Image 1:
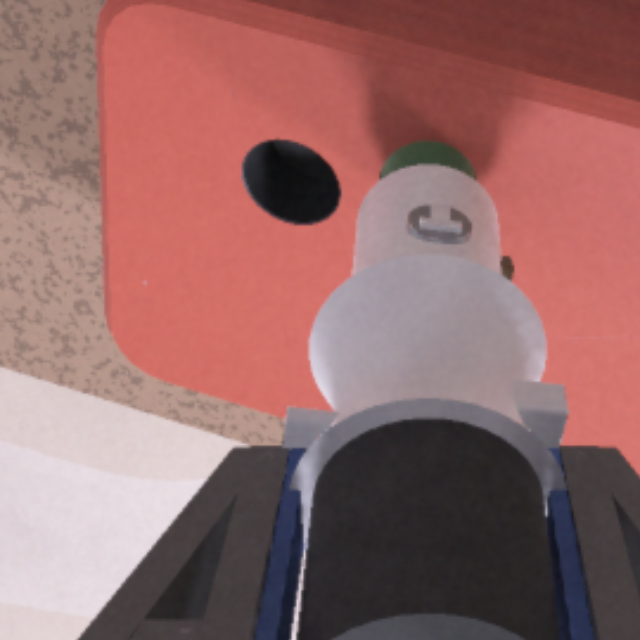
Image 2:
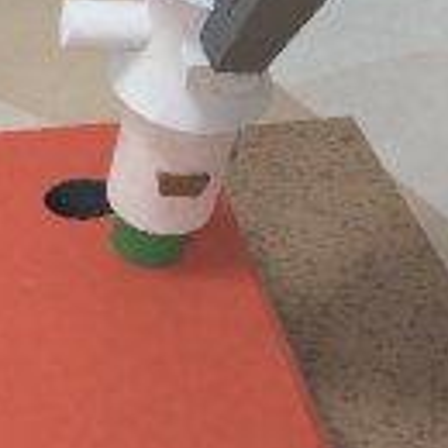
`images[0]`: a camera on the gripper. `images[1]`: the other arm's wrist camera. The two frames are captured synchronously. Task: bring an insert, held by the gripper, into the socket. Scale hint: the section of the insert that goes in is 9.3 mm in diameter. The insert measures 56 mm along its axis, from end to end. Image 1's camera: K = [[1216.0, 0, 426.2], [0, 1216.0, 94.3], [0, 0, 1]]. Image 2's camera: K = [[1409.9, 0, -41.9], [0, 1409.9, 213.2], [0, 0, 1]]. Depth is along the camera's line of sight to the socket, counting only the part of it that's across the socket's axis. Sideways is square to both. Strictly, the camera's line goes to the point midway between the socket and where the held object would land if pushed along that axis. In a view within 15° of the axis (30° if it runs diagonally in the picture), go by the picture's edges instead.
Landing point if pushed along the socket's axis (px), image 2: (147, 252)
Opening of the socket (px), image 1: (290, 183)
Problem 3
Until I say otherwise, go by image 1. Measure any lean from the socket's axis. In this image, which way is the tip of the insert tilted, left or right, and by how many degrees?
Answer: Left, 11.1 degrees
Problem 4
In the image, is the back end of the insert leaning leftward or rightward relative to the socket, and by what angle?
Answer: Rightward, 11.1°
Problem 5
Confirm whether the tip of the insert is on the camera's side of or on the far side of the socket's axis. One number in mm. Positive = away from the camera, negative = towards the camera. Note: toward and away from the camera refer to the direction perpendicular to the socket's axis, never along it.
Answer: -9.6
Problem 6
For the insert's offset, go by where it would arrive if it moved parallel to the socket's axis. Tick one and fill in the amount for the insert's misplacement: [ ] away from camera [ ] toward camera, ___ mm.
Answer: Toward camera, 9.6 mm
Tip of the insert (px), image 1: (427, 181)
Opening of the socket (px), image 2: (84, 198)
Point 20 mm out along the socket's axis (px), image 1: (209, 317)
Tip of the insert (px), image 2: (147, 242)
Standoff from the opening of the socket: 1.4 mm
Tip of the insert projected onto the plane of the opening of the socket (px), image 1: (431, 172)
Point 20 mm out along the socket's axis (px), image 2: (79, 58)
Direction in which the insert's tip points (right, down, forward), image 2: [-0.09, 0.70, 0.70]
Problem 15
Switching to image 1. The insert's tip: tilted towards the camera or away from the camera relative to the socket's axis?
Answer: Away
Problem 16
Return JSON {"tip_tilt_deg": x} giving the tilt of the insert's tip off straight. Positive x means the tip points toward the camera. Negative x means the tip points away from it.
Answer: {"tip_tilt_deg": -12.3}
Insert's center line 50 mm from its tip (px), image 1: (428, 618)
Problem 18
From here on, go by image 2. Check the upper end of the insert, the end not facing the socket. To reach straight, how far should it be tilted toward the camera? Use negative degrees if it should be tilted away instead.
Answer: -12.9°
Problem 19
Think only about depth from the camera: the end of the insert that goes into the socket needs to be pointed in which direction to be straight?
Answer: Toward the camera
